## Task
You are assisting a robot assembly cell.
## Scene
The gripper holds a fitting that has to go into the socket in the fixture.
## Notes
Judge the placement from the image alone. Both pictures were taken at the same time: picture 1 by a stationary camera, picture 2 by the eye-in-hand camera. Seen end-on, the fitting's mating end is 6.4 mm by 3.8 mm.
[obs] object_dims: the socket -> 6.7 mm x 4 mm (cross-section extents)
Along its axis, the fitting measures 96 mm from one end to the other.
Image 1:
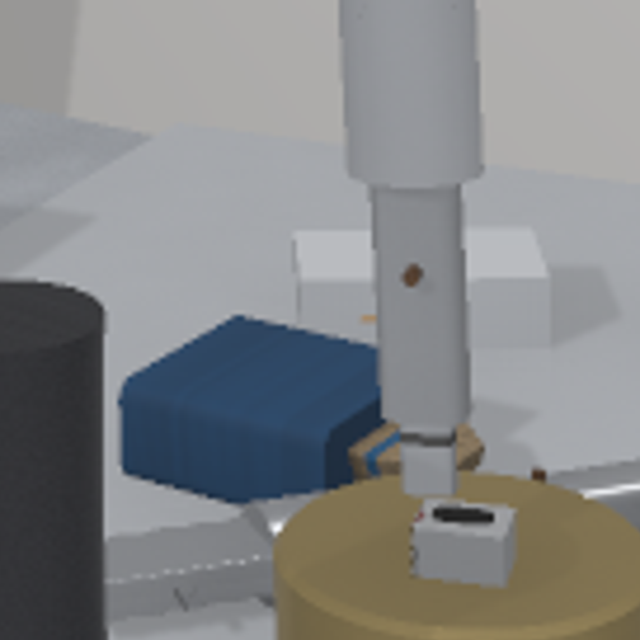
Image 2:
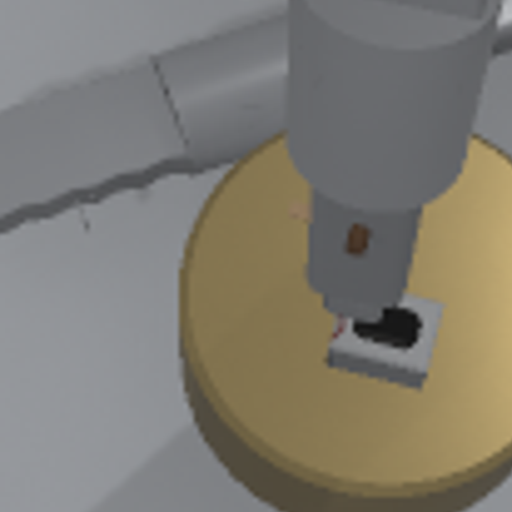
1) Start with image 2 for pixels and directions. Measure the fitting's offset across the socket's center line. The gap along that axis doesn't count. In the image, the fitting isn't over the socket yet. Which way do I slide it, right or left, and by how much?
Right, 4.0 mm
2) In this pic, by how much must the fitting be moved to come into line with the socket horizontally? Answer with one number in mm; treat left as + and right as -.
-4.0 mm
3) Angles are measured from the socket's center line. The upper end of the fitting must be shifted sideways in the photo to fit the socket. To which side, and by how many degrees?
Right, 2°
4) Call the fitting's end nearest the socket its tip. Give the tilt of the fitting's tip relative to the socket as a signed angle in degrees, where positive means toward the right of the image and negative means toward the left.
+2°
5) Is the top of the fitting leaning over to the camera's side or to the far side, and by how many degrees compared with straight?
To the far side, 2 degrees.
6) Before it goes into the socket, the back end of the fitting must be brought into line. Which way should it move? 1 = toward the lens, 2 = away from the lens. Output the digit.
1
